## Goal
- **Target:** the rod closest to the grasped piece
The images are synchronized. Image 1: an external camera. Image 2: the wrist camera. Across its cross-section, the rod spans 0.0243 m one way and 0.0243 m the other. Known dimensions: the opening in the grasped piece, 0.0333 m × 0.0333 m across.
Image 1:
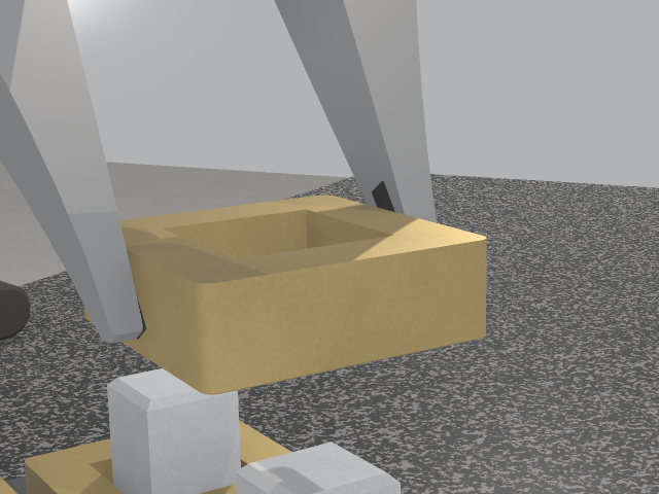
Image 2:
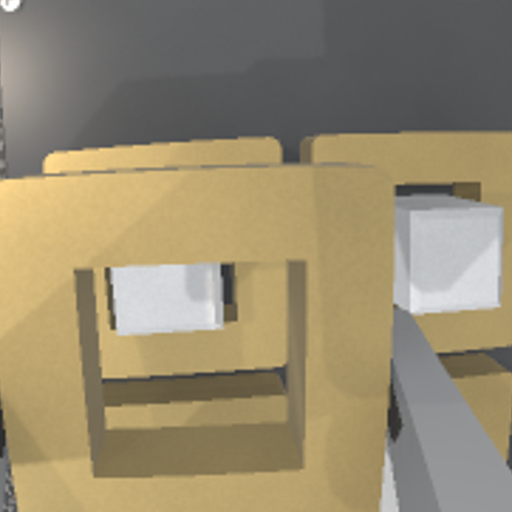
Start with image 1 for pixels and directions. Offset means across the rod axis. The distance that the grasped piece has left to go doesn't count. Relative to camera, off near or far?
Far
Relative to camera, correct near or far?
Near
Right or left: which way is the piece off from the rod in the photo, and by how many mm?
Left, 6.9 mm
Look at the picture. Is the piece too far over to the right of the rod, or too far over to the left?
left
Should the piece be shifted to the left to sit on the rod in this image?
No
